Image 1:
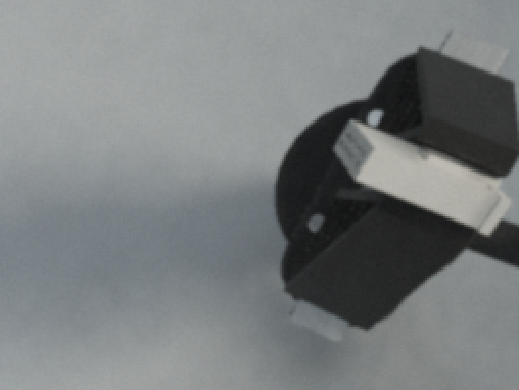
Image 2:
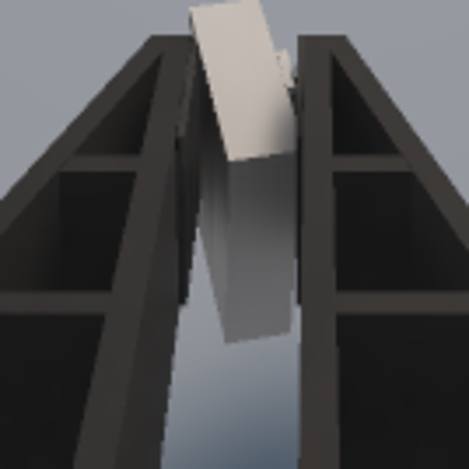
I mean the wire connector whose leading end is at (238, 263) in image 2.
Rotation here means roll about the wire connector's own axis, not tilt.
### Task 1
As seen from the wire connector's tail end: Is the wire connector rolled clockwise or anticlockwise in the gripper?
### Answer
anticlockwise
